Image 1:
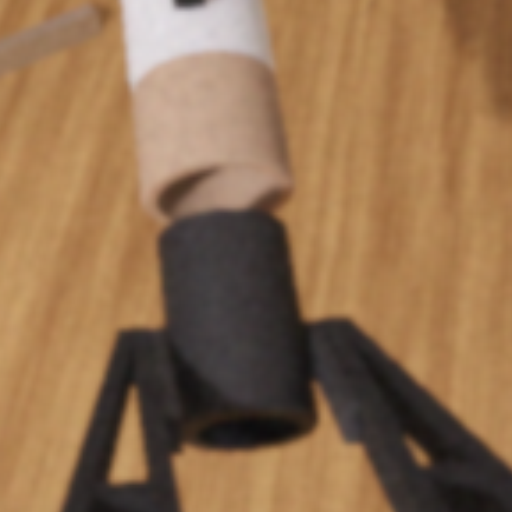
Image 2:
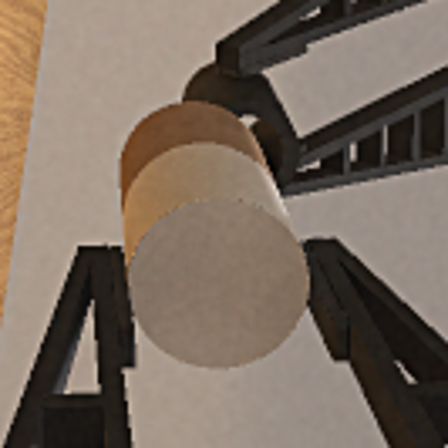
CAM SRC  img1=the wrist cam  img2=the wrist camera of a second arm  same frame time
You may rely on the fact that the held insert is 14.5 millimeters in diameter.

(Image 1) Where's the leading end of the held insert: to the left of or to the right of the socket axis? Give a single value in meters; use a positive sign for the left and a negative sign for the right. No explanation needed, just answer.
0.0002
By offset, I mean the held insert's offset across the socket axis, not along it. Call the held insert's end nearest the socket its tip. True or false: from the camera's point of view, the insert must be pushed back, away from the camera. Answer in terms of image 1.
True
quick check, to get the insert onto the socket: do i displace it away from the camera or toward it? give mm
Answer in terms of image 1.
away from the camera, 8.6 mm
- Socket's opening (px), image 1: (218, 198)
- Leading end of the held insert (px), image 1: (221, 237)
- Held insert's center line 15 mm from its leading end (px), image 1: (239, 372)
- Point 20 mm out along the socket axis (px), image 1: (240, 361)
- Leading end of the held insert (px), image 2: (247, 152)
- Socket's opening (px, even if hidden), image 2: (190, 169)
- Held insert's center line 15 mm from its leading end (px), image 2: (233, 116)
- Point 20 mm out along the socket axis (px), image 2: (178, 117)
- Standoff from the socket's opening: 0.0092 m
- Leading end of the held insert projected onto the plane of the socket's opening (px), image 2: (257, 178)
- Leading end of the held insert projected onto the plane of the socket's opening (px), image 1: (211, 164)
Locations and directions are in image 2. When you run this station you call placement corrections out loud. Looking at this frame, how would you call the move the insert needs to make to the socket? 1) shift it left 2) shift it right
1
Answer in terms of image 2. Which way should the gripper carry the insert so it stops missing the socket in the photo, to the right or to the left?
It should carry it to the left.
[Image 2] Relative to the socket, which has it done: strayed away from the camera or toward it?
away
